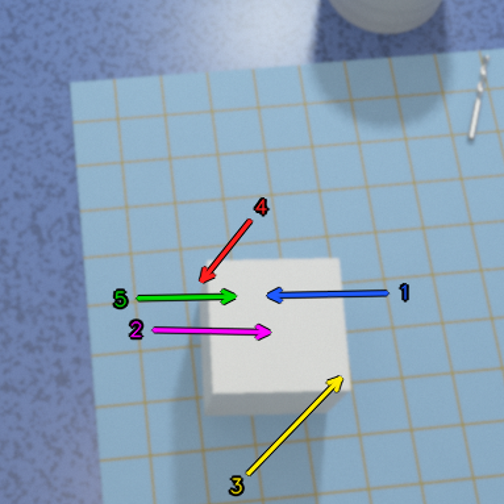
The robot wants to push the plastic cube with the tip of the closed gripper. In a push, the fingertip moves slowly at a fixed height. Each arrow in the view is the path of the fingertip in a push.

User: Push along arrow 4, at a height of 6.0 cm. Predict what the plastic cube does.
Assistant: It slides, and turns counterclockwise by about 25° (seen from above).
